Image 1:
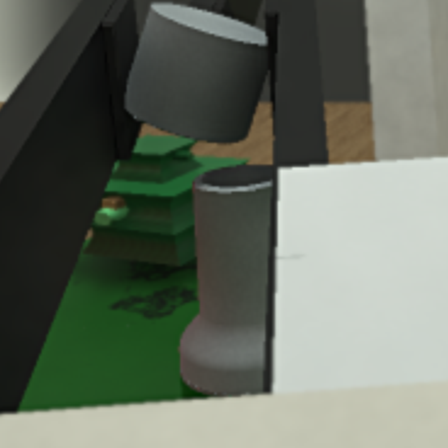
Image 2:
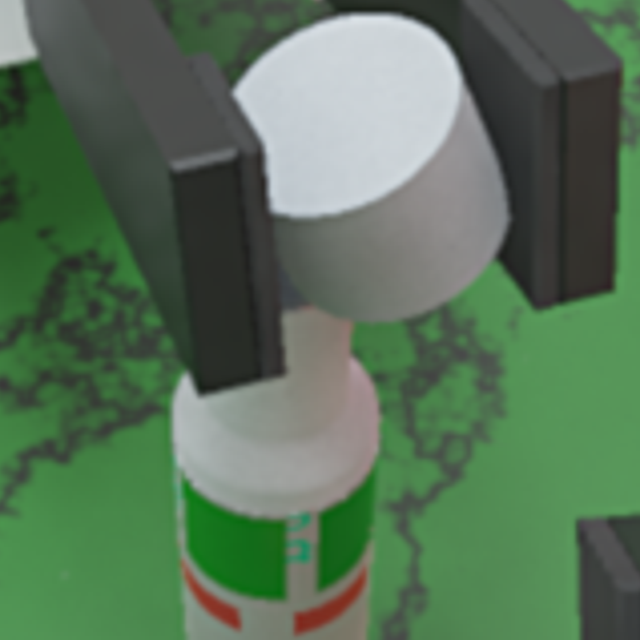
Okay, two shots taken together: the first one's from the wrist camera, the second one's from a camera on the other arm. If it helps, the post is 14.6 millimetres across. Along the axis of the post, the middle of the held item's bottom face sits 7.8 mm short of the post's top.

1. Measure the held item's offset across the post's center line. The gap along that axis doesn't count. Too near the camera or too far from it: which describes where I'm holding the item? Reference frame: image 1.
Too far from it.
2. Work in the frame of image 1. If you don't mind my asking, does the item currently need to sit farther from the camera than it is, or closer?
closer
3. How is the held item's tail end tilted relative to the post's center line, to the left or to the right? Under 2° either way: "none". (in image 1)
Right
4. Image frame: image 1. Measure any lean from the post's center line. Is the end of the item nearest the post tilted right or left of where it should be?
left
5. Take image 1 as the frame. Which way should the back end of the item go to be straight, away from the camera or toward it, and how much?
Away from the camera, 5 degrees.
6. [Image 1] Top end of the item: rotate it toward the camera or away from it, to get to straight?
Away
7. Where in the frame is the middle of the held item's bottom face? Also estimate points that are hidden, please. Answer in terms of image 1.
[185, 118]
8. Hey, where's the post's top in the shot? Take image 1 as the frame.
[241, 176]
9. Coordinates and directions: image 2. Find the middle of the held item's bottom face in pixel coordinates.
[396, 226]
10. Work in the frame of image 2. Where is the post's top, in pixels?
[275, 253]
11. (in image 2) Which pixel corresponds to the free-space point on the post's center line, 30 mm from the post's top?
[274, 3]
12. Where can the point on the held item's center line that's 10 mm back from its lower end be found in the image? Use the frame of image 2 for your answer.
[360, 156]
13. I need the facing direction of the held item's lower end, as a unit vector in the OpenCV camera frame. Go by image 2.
[0.33, 0.53, 0.78]
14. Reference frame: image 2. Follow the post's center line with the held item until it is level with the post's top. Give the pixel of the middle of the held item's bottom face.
[392, 284]
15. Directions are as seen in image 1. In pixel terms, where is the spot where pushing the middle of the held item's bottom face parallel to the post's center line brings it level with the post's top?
[187, 168]
